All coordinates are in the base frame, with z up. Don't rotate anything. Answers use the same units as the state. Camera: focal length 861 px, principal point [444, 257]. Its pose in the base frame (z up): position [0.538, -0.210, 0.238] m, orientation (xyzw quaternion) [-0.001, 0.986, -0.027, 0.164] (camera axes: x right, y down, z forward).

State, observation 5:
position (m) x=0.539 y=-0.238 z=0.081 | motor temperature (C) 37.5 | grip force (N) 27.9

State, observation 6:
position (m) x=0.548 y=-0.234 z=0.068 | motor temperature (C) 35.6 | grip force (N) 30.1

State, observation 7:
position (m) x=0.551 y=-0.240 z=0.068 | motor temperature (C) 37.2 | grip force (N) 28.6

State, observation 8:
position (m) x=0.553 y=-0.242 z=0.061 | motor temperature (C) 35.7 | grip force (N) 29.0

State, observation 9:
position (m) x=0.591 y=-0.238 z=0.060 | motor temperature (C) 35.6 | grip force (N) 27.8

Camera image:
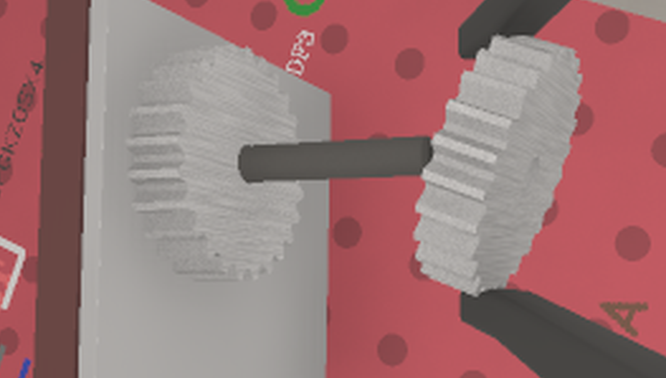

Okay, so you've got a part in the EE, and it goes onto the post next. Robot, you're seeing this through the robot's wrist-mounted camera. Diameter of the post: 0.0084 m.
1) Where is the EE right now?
x=0.591 y=-0.238 z=0.060
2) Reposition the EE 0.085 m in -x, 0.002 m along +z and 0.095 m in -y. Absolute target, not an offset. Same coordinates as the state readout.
x=0.506 y=-0.333 z=0.062
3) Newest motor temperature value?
35.6 C
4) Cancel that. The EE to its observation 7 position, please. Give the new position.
x=0.551 y=-0.240 z=0.068
